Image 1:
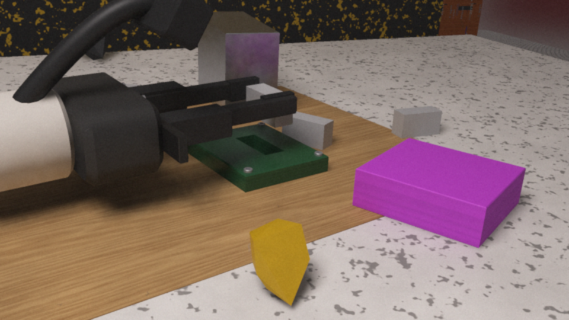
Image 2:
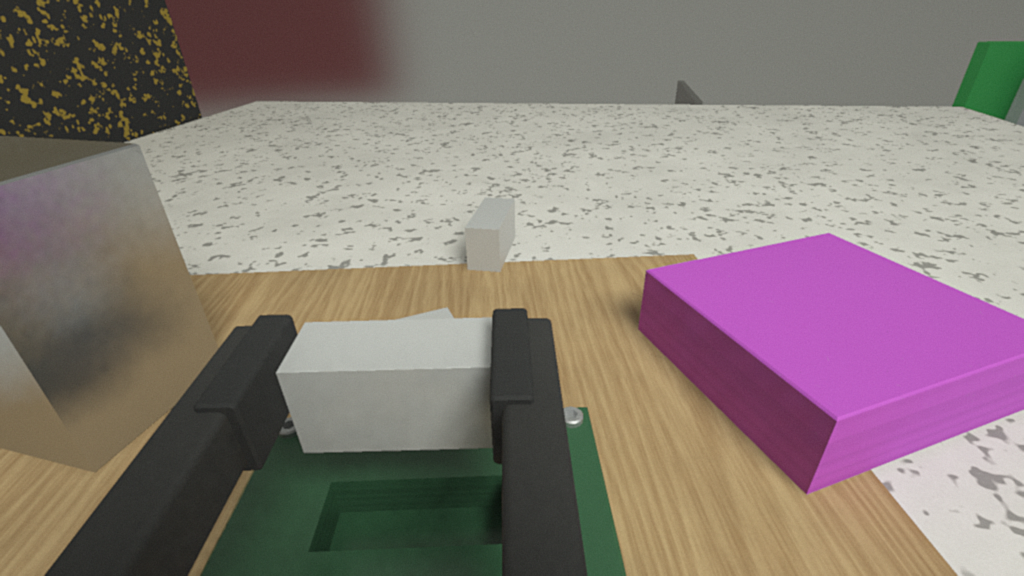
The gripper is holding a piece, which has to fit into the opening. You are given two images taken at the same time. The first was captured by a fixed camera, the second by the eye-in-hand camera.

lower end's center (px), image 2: [406, 421]
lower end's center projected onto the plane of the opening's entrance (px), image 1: [268, 142]
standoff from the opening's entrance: 19.6 mm
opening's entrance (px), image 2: [412, 510]
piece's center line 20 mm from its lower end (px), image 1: [269, 93]
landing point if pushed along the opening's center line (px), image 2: [416, 480]

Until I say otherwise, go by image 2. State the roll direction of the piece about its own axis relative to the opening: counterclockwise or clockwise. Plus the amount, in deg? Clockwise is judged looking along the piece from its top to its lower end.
clockwise, 1 deg
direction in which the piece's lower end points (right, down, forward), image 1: [-0.02, 0.92, 0.40]
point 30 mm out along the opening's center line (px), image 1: [260, 107]

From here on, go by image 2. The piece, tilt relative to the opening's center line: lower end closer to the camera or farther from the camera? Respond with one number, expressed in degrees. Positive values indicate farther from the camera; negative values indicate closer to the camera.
1

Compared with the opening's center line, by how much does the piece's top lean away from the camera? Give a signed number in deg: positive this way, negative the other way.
-1
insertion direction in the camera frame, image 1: [-0.04, 0.92, 0.39]
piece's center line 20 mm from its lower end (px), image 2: [393, 350]
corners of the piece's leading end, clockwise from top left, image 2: [327, 398], [497, 393], [496, 448], [304, 453]
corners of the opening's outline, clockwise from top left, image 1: [235, 138], [254, 134], [284, 151], [265, 155]
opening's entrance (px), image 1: [259, 144]

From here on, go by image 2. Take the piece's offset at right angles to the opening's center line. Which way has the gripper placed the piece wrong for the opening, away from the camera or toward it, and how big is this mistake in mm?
Away from the camera, 7.9 mm.

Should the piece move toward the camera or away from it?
toward
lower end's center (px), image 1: [268, 118]
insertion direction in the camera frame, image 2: [0.02, 0.86, 0.50]

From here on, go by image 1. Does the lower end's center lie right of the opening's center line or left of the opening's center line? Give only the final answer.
right

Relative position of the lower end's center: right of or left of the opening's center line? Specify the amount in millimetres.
right, 6.6 mm
